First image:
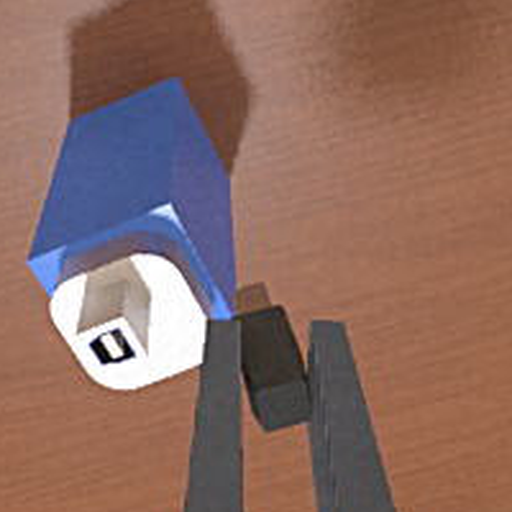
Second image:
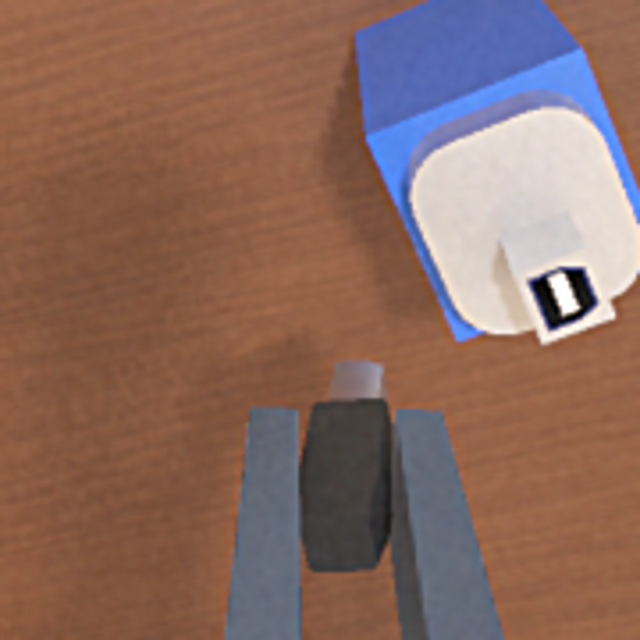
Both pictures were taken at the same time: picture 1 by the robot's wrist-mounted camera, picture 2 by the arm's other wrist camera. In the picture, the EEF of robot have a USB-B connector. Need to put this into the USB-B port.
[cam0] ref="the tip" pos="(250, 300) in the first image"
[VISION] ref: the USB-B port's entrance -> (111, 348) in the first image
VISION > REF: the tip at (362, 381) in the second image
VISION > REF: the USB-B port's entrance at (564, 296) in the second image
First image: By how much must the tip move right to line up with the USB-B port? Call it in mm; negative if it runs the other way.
-30.3
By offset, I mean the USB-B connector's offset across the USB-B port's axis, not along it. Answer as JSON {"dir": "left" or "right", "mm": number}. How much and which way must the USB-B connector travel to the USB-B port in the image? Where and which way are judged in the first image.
{"dir": "left", "mm": 30.3}
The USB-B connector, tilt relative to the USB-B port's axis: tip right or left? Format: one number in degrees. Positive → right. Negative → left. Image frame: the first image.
-7
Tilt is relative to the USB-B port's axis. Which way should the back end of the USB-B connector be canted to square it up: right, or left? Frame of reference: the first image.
It should be canted left.
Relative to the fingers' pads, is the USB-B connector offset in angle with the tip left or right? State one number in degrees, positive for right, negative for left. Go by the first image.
-9
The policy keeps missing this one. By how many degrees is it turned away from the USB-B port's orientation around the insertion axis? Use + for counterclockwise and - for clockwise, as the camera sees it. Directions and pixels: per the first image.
-14°
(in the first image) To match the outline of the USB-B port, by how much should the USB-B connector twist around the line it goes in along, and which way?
Anticlockwise, 14°.
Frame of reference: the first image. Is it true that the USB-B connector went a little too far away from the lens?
No
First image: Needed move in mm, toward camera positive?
-15.4 mm
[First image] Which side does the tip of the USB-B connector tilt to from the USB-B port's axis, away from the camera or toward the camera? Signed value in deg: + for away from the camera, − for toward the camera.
7
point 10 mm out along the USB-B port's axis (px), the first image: (107, 380)
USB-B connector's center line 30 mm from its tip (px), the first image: (278, 387)
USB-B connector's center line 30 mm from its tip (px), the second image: (342, 515)
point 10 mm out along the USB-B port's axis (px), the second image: (577, 326)
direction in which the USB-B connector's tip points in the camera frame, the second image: [0.15, -0.36, 0.92]
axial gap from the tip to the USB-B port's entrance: 2.1 mm
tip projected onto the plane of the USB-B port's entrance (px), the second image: (362, 374)
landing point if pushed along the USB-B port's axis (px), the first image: (249, 294)
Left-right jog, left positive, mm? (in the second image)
-33.4 mm
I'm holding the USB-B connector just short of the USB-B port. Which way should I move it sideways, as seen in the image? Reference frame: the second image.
Right.
